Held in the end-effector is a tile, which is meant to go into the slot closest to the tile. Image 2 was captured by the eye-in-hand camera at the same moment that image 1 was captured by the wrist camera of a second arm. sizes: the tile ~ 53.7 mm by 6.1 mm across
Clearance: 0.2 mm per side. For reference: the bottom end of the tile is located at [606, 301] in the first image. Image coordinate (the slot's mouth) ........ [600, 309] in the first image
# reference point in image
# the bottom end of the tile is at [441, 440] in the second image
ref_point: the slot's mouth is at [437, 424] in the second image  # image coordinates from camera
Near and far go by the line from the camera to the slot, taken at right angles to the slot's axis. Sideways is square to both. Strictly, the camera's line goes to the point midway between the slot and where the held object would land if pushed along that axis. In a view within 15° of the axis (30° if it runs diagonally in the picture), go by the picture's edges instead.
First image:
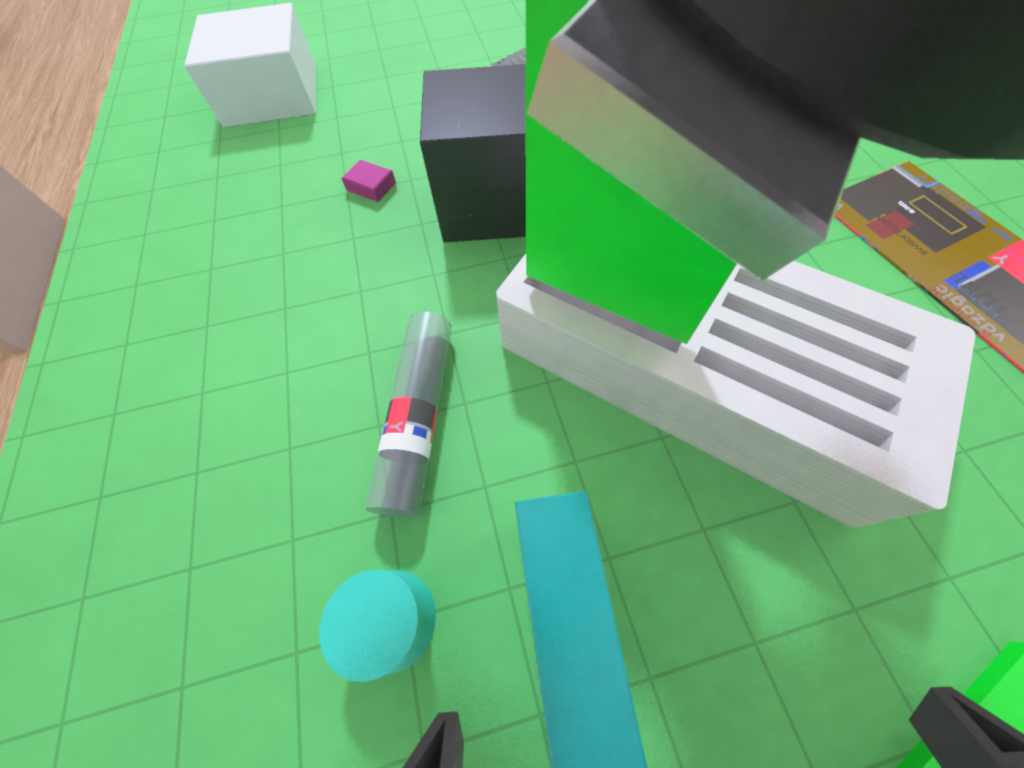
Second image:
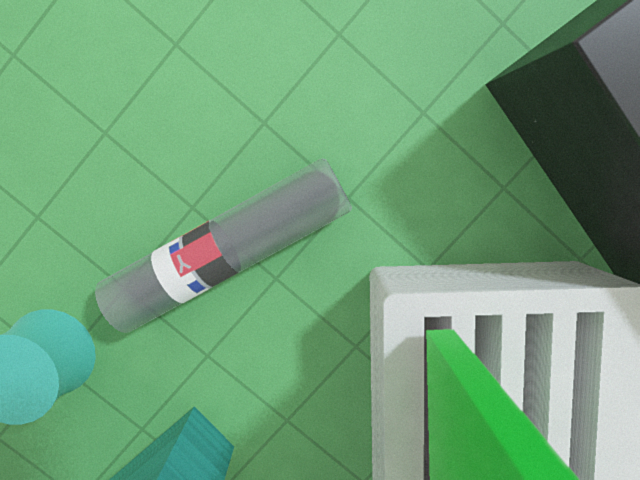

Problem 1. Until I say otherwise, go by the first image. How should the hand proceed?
Shift the tile 1 mm to the left. Then guide it straight in.
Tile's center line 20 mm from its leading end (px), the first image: [618, 255]
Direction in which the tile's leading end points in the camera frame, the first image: [0.03, 0.45, 0.89]
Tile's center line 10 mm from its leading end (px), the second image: [453, 466]
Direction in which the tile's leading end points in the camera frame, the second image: [0.00, -0.15, 0.99]
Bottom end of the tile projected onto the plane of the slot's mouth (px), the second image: [436, 429]
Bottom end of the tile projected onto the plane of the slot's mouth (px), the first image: [604, 310]
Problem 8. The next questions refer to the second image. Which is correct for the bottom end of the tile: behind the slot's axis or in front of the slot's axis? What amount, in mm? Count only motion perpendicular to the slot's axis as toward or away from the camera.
1 mm behind
